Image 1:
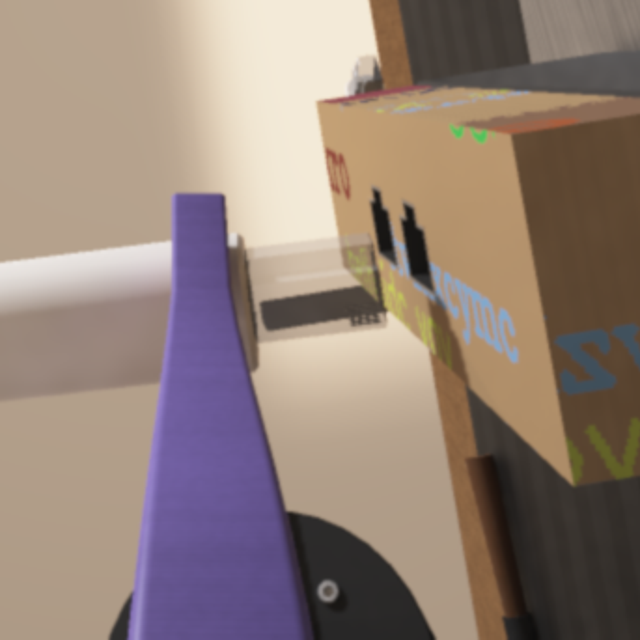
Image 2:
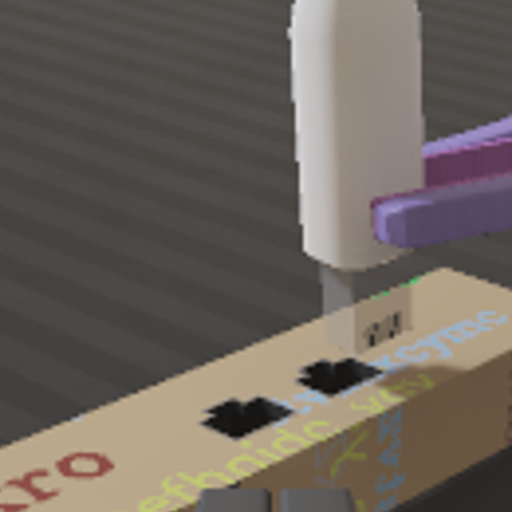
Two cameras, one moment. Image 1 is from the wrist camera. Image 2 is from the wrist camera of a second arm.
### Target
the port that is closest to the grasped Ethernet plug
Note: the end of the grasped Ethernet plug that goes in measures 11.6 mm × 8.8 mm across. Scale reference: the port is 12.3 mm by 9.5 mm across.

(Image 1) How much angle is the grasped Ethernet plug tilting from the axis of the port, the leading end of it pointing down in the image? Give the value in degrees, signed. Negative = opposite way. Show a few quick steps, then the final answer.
Leading end at [378, 283]
30 mm back along its center line: [125, 315]
If it were straight, that would be at [124, 325]
The difference has a component of 9.4 px up in the image
At about 8.83 px/mm, that's 9.4 / 8.83 = 1.1 mm
Its tail end leans asin(1.1 / 30) = 2° that way, so its leading end points down in the image
So: +2
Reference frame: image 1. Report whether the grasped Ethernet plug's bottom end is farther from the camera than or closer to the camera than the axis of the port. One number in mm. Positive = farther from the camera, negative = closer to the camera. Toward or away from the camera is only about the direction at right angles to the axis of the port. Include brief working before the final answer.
Image 1: leading end at [378, 283], port at [416, 254]
Image 2: leading end at [369, 336], port at [339, 376]
Let g be the gap along the axis, d the offset away from image 1's camera, and s the offset downward in image 1
s ≈ 2.7 mm
In image 1 it looks 5.1 mm out along the axis: 0.98 g + 0.2 d = 5.1
In image 2 it looks 6.1 mm out along the axis: 0.9 g - 0.37 d - 0.21 s = 6.1
Solving: g = 5.9 mm, d = -3.6 mm
So: -3.6
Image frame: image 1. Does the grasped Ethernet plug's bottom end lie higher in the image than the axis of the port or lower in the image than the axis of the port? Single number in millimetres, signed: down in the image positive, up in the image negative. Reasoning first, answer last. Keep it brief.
Leading end at [378, 283], port at [416, 254]
Gap along the axis ≈ 5.9 mm
Pushed straight in, it lands at [427, 275]
Its miss has a component of 23.3 px down in the image
Scale that way ≈ 8.74 px/mm
Offset = 23.3 / 8.74 = 2.7 mm
So: +2.7
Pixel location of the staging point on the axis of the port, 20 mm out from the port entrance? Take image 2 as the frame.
[344, 251]
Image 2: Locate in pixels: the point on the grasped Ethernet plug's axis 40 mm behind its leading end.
[357, 80]
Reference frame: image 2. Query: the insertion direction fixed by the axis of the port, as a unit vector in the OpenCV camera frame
[-0.02, 0.91, 0.41]
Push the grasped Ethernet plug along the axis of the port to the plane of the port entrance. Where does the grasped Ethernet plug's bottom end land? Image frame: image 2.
[367, 372]
